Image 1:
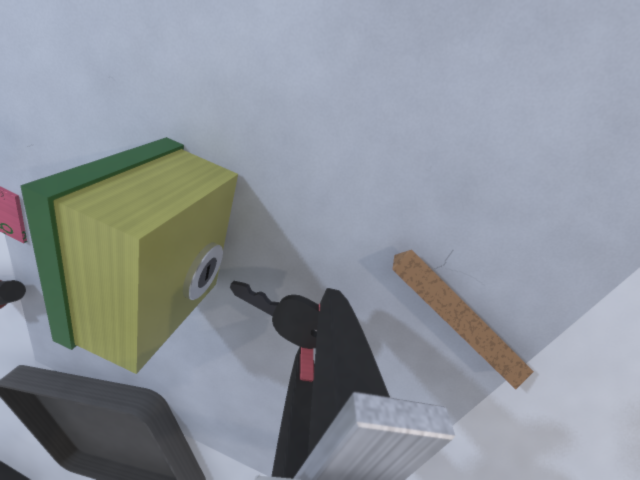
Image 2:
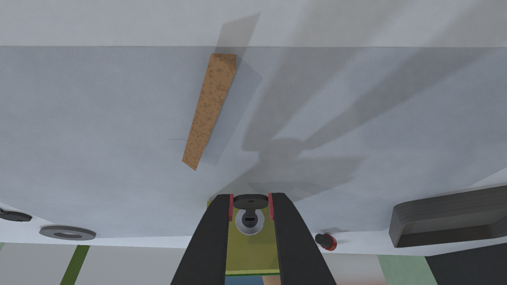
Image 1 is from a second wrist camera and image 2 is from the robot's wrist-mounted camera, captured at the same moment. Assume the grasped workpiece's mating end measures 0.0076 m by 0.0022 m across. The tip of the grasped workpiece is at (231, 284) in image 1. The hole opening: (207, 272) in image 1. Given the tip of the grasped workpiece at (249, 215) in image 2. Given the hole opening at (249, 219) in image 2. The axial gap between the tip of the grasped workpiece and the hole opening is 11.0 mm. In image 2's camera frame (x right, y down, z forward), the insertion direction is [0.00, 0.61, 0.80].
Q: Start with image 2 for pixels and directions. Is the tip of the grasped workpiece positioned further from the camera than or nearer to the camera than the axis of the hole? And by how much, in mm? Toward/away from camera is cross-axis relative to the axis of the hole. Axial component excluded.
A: 0.2 mm nearer
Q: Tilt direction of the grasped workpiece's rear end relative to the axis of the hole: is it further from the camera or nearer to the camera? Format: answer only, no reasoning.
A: Nearer
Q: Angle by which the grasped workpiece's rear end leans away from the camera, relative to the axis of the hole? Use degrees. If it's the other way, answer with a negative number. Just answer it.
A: -4
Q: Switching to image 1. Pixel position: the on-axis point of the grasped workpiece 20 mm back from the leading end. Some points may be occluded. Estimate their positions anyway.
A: (274, 307)
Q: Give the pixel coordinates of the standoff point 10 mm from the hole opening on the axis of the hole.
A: (229, 282)
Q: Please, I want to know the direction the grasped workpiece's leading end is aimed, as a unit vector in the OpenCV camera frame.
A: [-0.88, -0.46, 0.08]
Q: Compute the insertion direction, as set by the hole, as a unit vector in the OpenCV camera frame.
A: [-0.91, -0.40, 0.05]
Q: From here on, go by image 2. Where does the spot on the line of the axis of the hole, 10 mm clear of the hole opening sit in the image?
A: (249, 215)
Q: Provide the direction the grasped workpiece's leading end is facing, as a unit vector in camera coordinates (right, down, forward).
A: [-0.04, 0.56, 0.83]
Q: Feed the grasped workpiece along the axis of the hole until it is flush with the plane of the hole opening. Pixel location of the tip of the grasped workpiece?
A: (249, 219)
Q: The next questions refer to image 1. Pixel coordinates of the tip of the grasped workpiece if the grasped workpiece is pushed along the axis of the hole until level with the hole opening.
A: (207, 272)
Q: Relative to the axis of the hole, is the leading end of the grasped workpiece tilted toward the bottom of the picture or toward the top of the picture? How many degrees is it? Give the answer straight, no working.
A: 4° up
